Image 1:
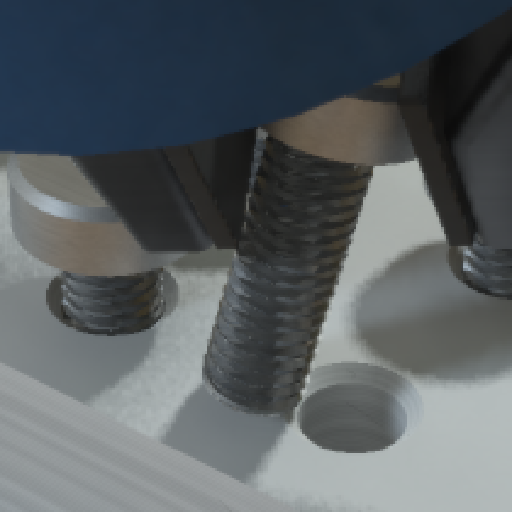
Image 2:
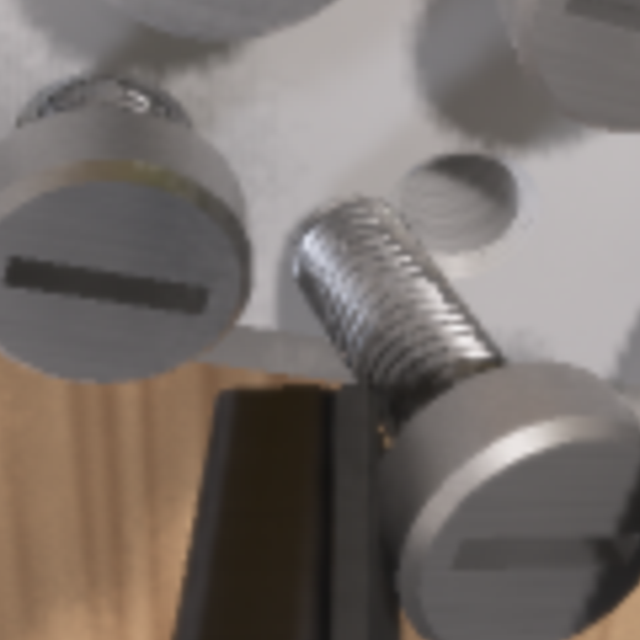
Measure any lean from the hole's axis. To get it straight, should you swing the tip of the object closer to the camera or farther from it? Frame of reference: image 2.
closer
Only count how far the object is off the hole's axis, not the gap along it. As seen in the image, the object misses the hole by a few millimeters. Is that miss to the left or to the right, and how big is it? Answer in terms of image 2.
To the left, 9.5 mm
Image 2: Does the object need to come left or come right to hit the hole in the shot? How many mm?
Right, 9.5 mm
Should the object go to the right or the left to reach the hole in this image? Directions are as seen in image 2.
The right
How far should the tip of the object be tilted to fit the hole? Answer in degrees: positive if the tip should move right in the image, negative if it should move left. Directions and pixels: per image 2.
+12°
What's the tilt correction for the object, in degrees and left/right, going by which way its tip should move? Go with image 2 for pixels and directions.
12° right
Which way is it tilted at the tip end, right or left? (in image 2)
left
